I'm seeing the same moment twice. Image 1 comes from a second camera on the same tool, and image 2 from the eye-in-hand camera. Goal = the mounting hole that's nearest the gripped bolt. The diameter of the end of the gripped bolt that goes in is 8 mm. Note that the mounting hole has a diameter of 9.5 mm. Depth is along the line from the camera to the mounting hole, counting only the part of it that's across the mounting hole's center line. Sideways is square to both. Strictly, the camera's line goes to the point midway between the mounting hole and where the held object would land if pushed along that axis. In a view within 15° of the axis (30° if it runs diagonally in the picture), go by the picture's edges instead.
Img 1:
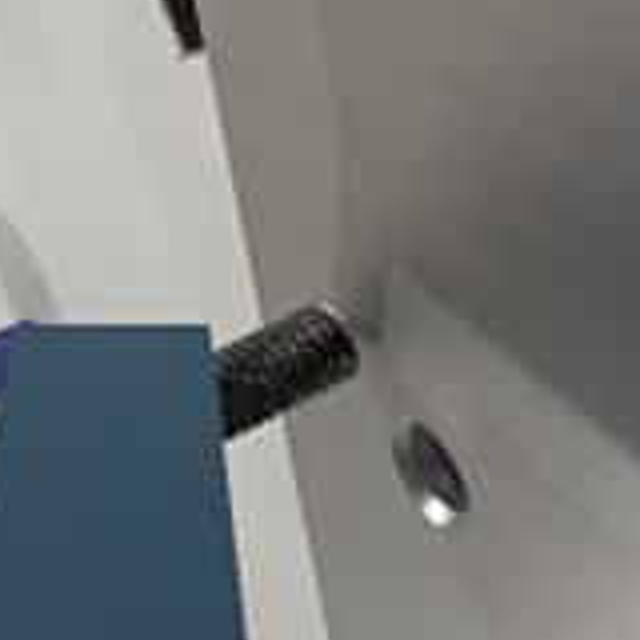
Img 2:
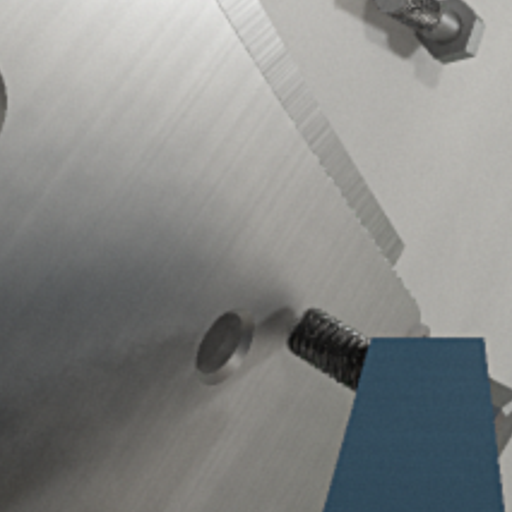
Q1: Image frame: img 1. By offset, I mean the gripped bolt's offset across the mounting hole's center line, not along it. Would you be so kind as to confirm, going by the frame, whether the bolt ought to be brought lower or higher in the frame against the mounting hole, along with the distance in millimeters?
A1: Lower, 14.7 mm
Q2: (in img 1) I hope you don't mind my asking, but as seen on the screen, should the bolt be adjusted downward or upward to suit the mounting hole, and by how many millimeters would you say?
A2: Downward, 14.7 mm
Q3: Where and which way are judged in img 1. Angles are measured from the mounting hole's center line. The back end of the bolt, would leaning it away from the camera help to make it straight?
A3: Yes
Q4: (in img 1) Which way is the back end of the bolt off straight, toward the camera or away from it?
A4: Toward the camera, by 4.7°.
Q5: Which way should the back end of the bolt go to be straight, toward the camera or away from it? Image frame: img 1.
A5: Away from the camera, by 4.7°.
